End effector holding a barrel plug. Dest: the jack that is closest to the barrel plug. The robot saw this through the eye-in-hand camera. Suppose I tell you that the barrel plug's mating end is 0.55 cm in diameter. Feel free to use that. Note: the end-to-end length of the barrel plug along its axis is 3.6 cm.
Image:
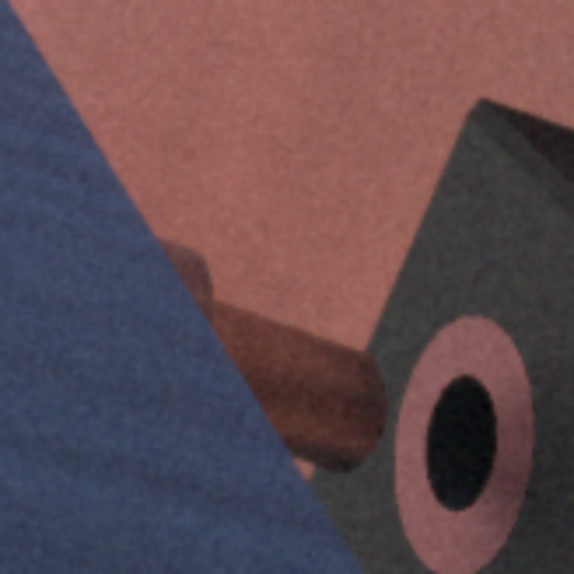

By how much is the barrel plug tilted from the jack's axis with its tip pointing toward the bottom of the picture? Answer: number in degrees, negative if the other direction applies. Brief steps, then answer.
Tip at (364, 416)
10 mm back along its center line: (182, 353)
If it were straight, that would be at (177, 360)
The difference has a component of 8.2 px toward the top of the picture
At about 23.09 px/mm, that's 8.2 / 23.09 = 0.4 mm
Its tail end leans asin(0.4 / 10) = 2° that way, so its tip points toward the bottom of the picture
=> 2
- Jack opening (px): (461, 442)
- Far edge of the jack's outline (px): (427, 432)
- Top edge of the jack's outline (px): (471, 375)
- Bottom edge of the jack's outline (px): (450, 511)
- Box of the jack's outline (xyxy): [425, 375, 498, 512]
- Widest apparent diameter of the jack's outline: 137 px
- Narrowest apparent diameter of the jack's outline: 71 px
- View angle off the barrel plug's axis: 58°
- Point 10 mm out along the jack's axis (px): (278, 387)
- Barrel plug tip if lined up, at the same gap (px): (365, 413)
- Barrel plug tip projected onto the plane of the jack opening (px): (459, 444)
